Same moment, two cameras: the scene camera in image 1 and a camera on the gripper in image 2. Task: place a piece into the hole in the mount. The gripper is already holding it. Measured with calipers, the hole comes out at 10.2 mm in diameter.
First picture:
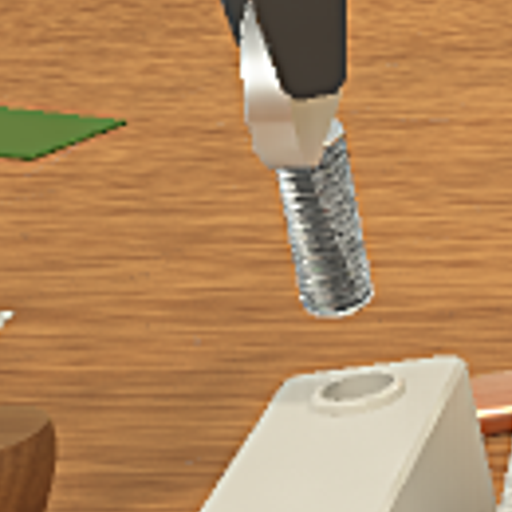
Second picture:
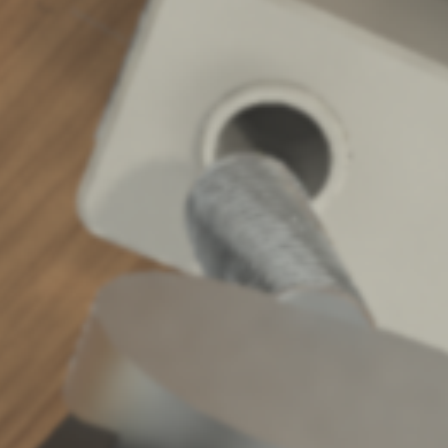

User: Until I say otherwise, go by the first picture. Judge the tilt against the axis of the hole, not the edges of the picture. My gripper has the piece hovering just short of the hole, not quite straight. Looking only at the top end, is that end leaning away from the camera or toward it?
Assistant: Toward the camera.

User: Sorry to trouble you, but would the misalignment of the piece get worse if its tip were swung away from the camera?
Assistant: Yes

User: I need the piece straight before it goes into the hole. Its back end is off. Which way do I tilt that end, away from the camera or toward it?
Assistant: Away from the camera.

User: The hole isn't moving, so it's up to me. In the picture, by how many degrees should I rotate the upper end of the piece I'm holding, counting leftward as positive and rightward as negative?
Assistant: 2°

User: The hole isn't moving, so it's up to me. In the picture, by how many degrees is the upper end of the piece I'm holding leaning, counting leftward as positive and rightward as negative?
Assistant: -2°

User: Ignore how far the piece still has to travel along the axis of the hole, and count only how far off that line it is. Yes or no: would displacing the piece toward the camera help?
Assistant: Yes

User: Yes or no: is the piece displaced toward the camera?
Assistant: No

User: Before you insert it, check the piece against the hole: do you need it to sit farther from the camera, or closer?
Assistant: Closer
